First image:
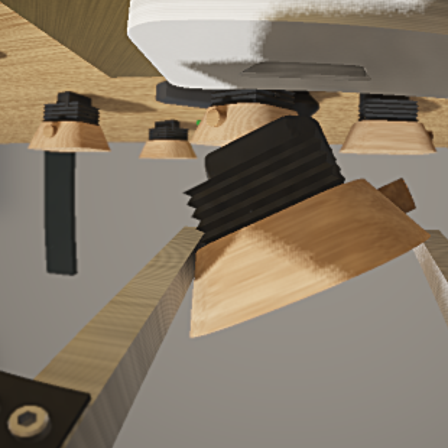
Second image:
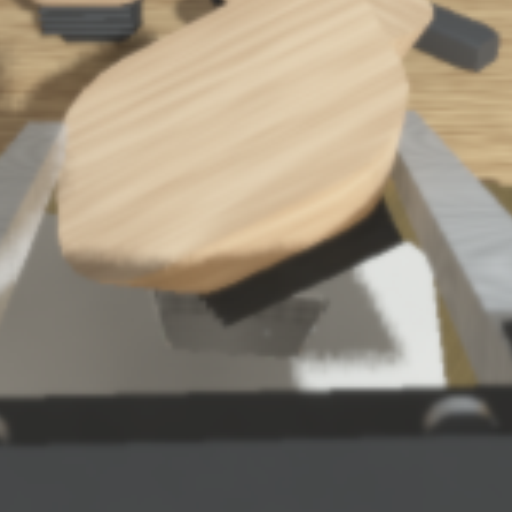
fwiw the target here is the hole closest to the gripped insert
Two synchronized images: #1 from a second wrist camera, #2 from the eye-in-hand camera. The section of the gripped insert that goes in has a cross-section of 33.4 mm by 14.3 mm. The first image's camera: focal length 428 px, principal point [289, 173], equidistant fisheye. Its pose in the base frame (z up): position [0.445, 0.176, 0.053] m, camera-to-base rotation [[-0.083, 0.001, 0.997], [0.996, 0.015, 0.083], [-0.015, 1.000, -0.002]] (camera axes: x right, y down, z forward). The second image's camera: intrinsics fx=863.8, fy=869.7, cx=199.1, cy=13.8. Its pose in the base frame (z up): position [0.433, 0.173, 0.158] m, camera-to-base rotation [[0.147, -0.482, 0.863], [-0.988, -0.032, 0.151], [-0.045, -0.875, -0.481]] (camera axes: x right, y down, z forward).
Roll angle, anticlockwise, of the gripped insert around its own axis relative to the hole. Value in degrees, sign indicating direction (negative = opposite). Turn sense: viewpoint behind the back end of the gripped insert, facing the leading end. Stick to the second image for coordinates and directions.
+16
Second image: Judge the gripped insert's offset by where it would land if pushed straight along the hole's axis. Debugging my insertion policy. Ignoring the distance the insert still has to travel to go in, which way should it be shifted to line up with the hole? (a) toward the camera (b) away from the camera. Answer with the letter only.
a
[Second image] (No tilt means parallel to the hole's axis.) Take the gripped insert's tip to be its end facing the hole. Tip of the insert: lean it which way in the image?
Left
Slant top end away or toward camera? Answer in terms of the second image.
away
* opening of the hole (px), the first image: [308, 71]
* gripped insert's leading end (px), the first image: [252, 140]
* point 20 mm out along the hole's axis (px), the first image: [307, 150]
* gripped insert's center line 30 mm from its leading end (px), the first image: [300, 251]
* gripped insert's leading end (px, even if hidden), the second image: [308, 244]
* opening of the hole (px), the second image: [234, 318]
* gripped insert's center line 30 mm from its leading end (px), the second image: [236, 143]
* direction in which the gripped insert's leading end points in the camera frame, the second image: [0.46, 0.69, 0.56]
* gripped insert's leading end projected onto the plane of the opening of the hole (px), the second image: [306, 313]
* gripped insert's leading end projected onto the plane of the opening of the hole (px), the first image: [254, 72]
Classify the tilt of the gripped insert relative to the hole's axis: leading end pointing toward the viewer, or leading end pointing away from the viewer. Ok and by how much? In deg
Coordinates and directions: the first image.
away, 12 deg
